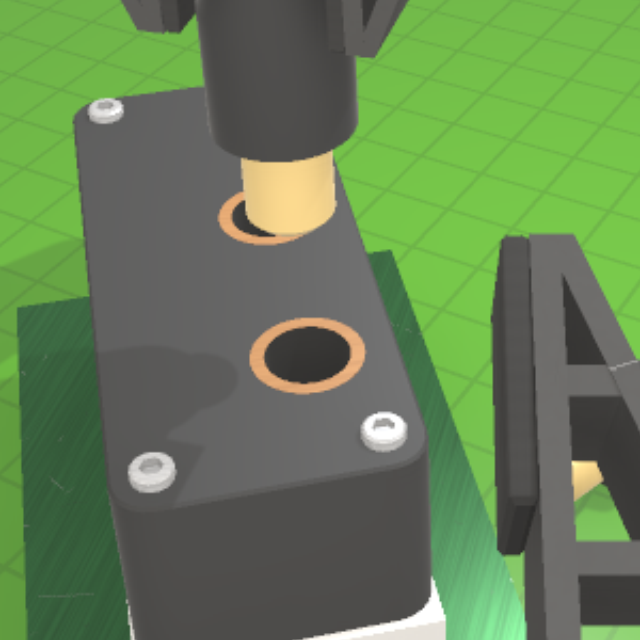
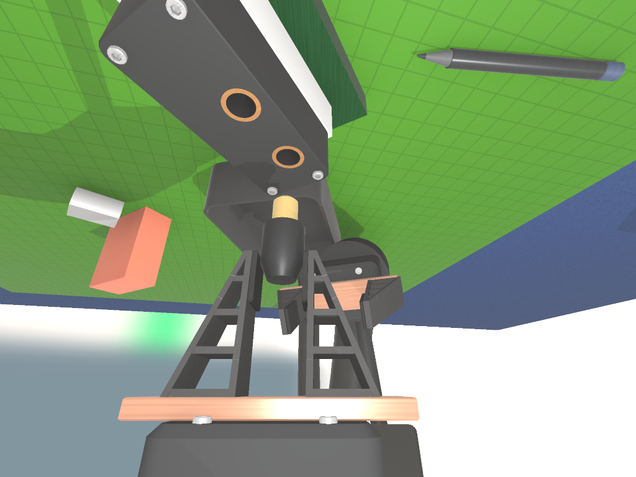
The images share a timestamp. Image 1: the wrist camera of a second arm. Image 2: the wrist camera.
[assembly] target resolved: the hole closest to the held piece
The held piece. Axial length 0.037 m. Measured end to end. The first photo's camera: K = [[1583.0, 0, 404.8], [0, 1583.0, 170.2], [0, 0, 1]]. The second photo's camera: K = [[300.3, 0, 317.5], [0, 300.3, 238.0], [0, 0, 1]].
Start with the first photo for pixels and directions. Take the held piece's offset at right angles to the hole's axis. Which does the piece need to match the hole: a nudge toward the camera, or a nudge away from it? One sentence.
It needs a nudge away from the camera.
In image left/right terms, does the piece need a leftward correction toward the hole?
No
